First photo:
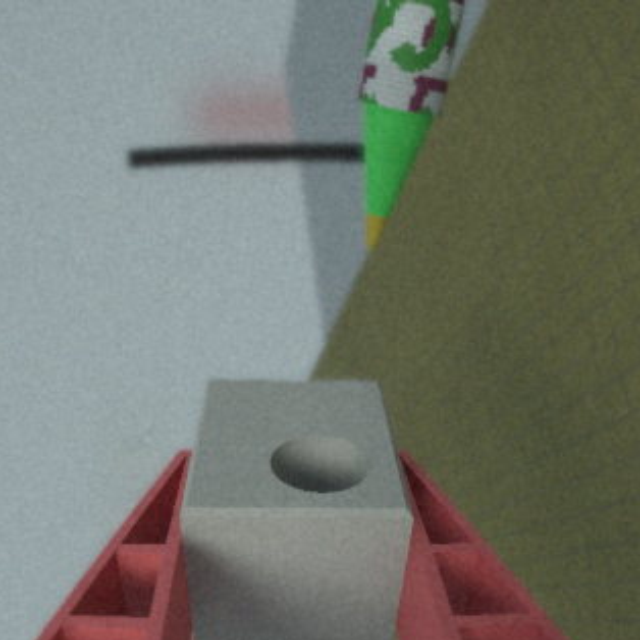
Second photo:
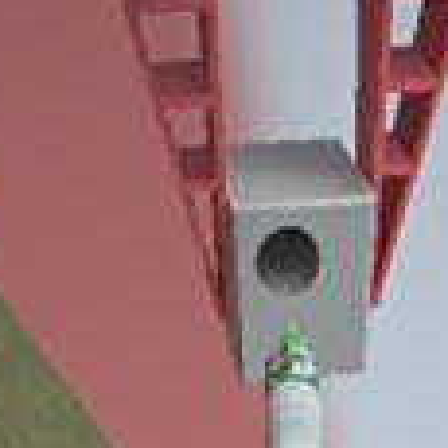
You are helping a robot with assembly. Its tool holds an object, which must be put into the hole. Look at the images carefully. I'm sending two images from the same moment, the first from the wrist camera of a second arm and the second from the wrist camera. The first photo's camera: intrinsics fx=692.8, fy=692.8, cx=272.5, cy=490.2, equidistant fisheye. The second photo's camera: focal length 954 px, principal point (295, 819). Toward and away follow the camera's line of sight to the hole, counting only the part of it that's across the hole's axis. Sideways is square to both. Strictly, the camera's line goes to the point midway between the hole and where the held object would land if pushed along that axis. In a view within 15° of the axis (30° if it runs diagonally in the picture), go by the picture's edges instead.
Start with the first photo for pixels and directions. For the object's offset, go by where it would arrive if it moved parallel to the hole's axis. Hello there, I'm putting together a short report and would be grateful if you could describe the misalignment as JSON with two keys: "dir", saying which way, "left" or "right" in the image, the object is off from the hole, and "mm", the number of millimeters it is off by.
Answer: {"dir": "right", "mm": 4}

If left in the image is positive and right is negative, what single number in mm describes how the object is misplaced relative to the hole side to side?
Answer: -4 mm

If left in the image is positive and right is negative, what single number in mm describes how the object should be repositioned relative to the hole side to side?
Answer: +4 mm

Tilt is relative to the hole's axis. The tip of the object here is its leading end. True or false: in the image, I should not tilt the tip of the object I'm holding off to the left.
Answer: True

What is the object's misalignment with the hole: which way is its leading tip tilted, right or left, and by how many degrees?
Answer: Left, 8 degrees
